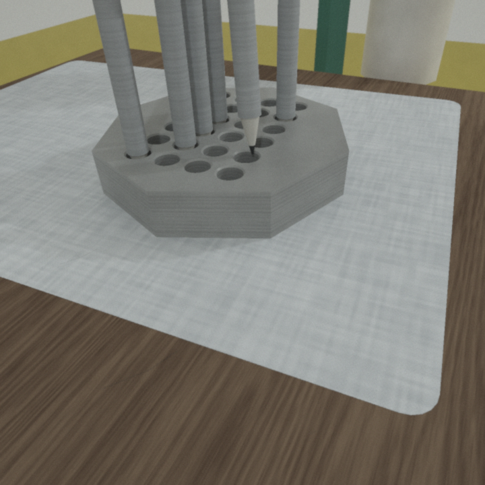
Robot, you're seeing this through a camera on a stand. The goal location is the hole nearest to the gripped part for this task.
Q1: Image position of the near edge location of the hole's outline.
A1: [246, 162]

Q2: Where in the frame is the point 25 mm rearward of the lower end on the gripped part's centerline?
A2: [249, 110]

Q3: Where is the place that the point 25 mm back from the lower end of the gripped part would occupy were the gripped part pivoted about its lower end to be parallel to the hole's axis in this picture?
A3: [251, 111]

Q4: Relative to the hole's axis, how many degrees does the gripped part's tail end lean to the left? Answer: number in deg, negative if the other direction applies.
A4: 3

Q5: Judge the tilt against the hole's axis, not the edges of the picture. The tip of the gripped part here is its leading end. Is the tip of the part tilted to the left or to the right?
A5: The tip is tilted to the right.

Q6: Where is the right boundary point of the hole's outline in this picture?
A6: [259, 155]

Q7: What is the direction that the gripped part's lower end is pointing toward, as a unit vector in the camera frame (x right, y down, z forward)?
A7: [0.08, 0.82, 0.56]

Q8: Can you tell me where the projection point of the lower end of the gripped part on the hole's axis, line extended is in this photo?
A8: [246, 155]

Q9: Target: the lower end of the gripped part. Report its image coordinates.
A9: [252, 154]

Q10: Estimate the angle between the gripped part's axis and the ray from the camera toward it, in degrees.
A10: 67

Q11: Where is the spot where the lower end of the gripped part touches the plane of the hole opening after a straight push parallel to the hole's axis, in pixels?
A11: [252, 154]

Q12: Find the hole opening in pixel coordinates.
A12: [246, 156]

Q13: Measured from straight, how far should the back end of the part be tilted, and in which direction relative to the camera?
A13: 4°, toward the camera

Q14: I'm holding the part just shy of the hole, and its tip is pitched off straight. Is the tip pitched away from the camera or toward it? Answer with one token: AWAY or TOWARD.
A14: TOWARD

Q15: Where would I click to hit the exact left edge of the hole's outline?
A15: [233, 156]

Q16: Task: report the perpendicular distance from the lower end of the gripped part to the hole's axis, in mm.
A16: 4.1

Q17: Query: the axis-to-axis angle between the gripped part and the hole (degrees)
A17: 5
